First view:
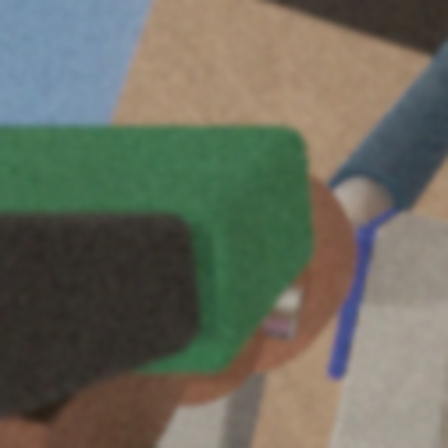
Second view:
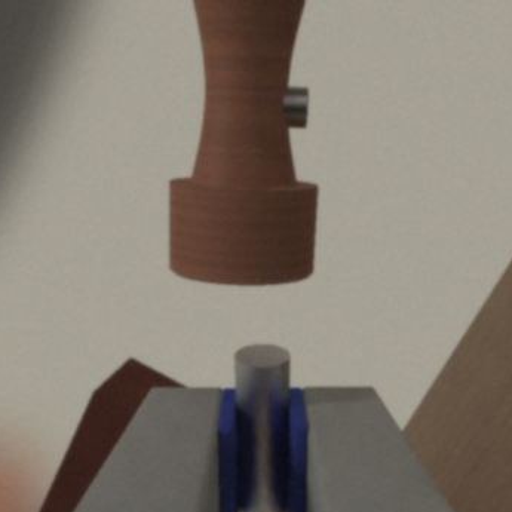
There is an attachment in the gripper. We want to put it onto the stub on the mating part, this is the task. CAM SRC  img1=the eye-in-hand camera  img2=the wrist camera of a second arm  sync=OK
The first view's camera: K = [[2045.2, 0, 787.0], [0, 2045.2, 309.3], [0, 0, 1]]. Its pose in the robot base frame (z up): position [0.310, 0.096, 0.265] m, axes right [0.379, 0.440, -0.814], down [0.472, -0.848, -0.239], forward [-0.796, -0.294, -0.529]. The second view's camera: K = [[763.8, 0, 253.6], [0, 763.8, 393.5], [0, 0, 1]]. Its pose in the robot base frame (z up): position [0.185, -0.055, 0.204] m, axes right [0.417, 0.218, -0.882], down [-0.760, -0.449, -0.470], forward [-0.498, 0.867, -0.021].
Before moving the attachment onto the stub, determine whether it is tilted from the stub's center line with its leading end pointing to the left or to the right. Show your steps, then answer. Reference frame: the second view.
Leading end at x=241, y=270
20 mm back along its center line: x=246, y=87
If it were straight, that would be at x=238, y=87
The difference has a component of 7.9 px to the right
At about 9.37 px/mm, that's 7.9 / 9.37 = 0.8 mm
Its tail end leans asin(0.8 / 20) = 2° that way, so its leading end points to the left
Final answer: Left

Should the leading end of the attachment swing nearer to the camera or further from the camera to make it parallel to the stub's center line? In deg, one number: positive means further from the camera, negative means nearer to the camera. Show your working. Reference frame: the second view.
If it were straight, the attachment would be seen about 72° from end-on
It's seen about 79° from end-on
Its tail end leans 79 - 72 = 7° further from the camera, so its leading end points nearer to the camera
Final answer: 7

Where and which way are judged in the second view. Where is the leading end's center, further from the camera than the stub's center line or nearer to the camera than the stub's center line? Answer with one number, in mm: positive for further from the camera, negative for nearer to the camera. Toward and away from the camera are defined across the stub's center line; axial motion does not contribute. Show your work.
The second view: leading end at x=241, y=270, stub at x=262, y=355
The first view: leading end at x=259, y=251, stub at x=298, y=290
Let g be the gap along the axis, d the offset away from the second view's camera, and s the offset to the right in the second view
s ≈ -2.3 mm
In the second view it looks 9.9 mm out along the axis: 0.91 g + 0.41 d + 0.01 s = 9.9
In the first view it looks -0.7 mm out along the axis: 0.39 g - 0.83 d - 0.4 s = -0.7
Solving: g = 8.3 mm, d = 5.8 mm
Final answer: 5.8
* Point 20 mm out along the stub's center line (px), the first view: x=239, y=366
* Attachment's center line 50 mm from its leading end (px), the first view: x=102, y=400
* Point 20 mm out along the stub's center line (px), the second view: x=261, y=178
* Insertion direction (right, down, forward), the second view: [0.01, 0.89, 0.46]
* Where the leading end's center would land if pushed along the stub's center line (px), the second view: x=242, y=335
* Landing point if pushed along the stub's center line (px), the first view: x=282, y=225
